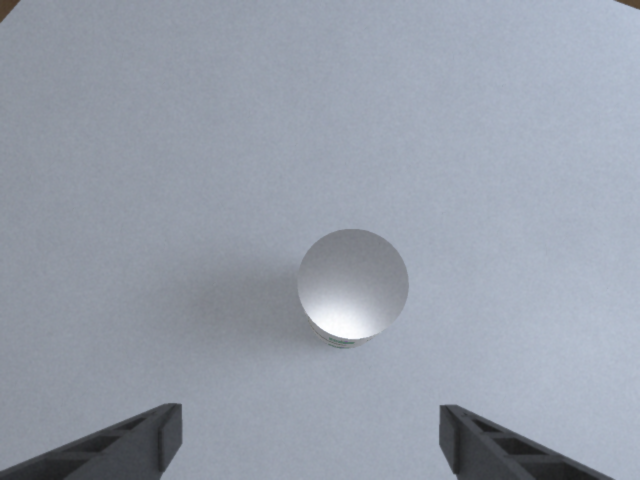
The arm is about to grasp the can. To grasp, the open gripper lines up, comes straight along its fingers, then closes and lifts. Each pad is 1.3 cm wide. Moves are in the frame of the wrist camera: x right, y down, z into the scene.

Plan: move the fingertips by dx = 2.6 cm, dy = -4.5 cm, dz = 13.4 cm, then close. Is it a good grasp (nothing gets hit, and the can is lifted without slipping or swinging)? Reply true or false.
true

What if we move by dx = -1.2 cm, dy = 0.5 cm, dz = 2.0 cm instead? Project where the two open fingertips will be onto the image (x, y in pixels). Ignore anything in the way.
(166, 412) and (389, 414)

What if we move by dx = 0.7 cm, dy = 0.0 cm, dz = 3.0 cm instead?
(226, 390) and (436, 391)
